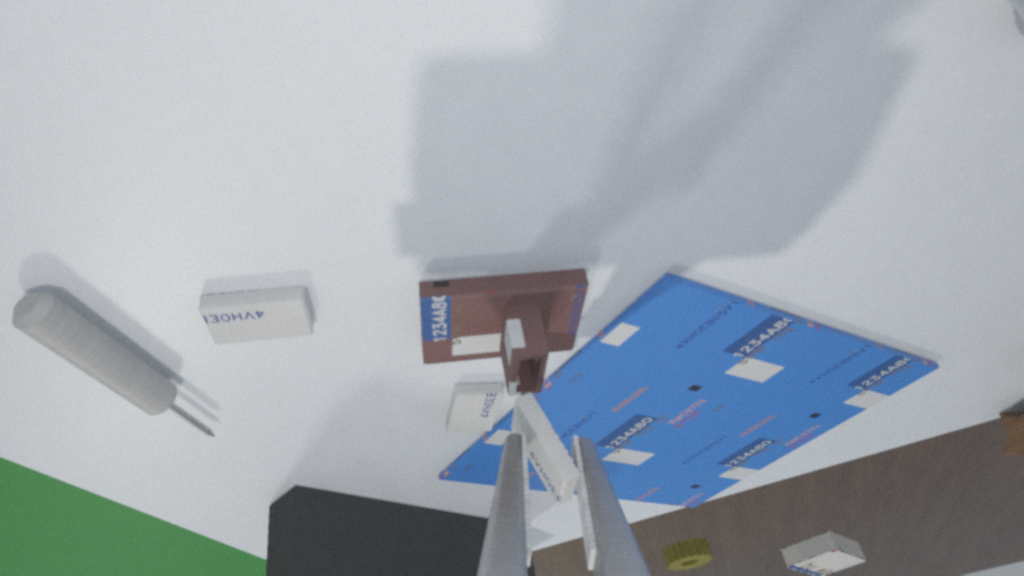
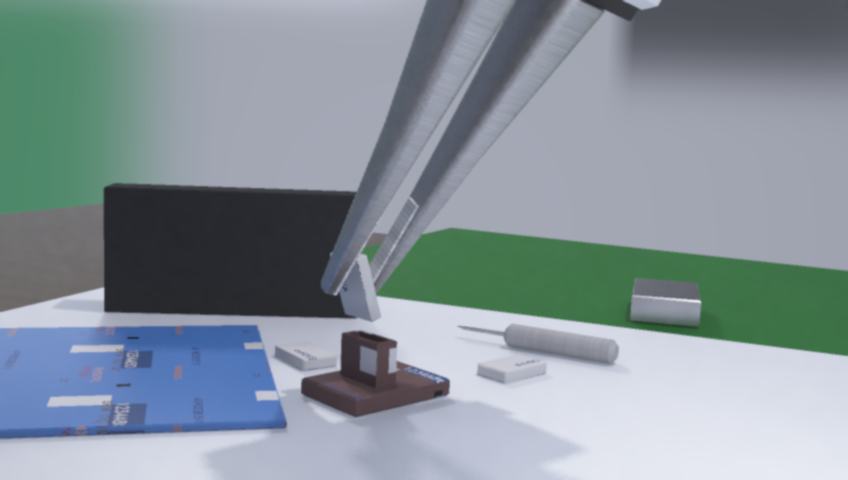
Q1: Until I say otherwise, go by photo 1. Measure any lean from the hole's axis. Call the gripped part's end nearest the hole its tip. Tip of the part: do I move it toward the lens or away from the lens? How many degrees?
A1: Away from the lens, 3°
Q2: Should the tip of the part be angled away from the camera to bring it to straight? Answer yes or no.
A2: yes
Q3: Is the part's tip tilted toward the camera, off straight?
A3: Yes.
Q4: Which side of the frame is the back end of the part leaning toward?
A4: Right
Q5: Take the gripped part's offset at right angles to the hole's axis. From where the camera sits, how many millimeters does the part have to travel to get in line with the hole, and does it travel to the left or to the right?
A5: 4 mm, to the right
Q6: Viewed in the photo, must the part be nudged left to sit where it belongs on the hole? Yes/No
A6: No
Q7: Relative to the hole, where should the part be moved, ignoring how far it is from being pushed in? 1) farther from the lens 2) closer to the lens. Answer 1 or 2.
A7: 2
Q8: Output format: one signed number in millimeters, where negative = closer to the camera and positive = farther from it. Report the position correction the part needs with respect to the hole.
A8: -6
